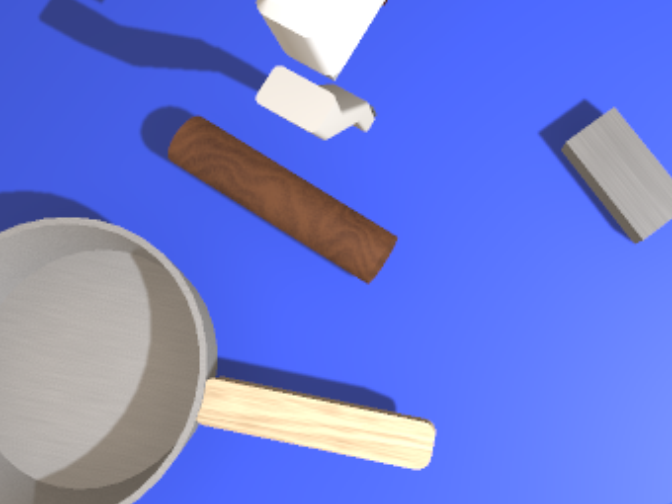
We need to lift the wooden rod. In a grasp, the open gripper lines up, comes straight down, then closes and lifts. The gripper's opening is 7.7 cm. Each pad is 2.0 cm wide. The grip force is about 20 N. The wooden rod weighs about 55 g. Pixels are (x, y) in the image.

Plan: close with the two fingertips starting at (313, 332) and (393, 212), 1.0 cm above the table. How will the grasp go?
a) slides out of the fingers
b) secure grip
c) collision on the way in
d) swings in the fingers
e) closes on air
b
